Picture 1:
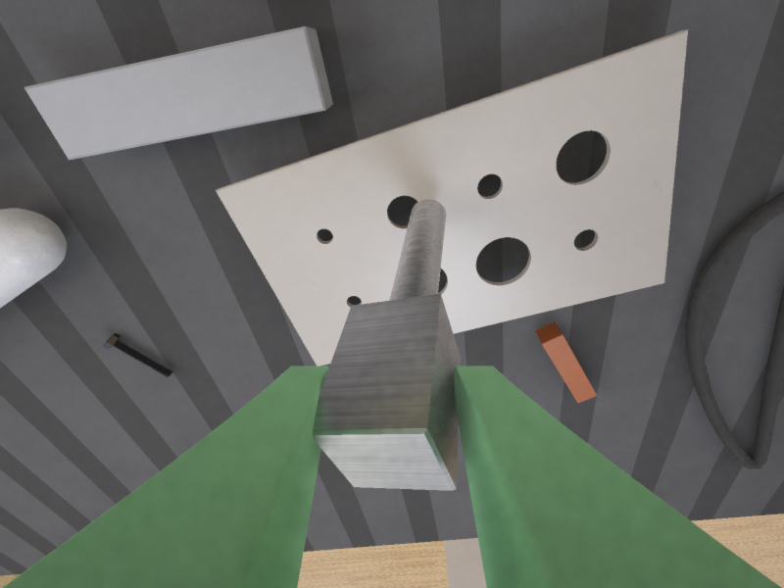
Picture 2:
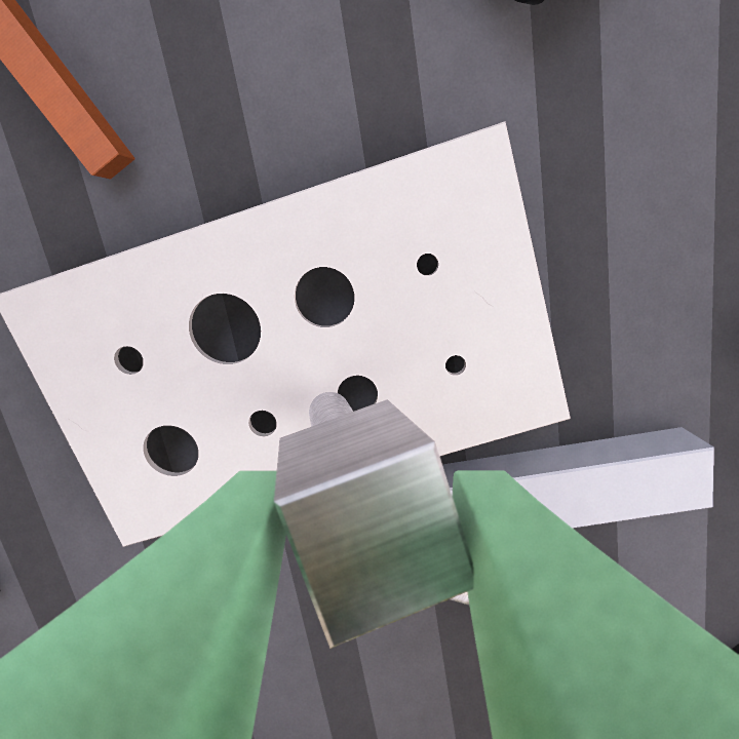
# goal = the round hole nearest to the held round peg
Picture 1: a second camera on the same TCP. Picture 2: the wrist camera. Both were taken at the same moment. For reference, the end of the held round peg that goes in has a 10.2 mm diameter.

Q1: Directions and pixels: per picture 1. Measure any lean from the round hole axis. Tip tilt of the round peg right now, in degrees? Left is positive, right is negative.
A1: -10.7°

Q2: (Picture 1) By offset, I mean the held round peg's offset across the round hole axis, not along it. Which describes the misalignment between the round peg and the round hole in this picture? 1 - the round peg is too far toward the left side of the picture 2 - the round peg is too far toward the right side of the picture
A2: 2

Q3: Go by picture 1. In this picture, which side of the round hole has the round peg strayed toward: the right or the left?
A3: It has strayed toward the right.

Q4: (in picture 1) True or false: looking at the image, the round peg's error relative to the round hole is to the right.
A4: True

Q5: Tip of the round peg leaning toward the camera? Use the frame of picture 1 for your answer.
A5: Yes

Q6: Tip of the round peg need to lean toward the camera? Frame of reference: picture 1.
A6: No

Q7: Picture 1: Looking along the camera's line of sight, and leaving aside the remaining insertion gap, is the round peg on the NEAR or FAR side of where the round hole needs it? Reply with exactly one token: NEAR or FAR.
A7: NEAR
